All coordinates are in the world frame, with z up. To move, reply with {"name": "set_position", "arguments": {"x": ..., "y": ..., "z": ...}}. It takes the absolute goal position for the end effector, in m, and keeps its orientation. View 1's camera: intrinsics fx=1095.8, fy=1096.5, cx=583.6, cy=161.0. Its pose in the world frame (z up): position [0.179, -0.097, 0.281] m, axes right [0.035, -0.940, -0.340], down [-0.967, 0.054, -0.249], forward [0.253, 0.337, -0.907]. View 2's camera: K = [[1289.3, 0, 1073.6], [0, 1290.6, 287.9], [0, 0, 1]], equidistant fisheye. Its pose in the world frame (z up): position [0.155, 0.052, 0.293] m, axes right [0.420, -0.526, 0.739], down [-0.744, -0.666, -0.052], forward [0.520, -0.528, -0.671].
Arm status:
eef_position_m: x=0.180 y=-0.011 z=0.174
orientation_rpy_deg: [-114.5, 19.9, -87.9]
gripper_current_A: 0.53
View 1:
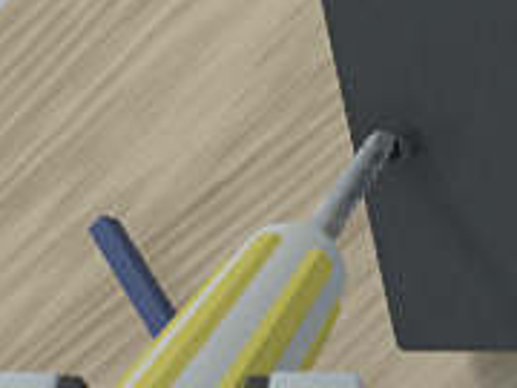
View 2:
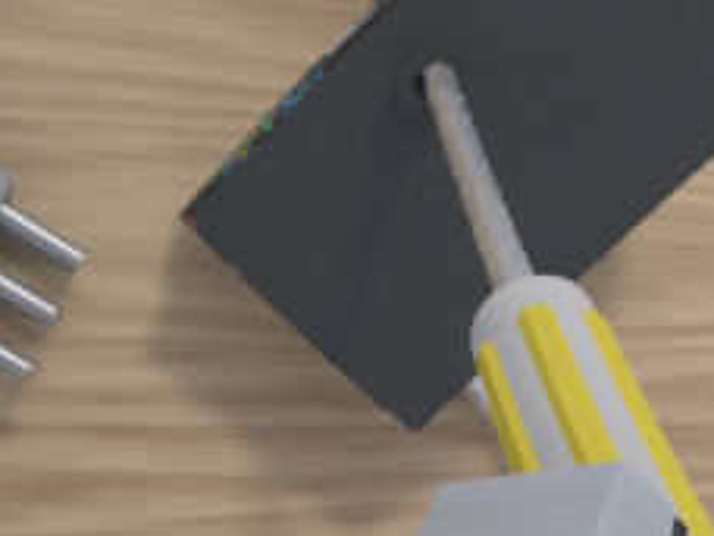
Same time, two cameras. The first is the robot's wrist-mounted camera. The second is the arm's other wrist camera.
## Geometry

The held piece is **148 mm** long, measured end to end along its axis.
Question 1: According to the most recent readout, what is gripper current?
0.53 A

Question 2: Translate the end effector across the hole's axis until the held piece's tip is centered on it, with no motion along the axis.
{"name": "set_position", "arguments": {"x": 0.178, "y": -0.011, "z": 0.173}}
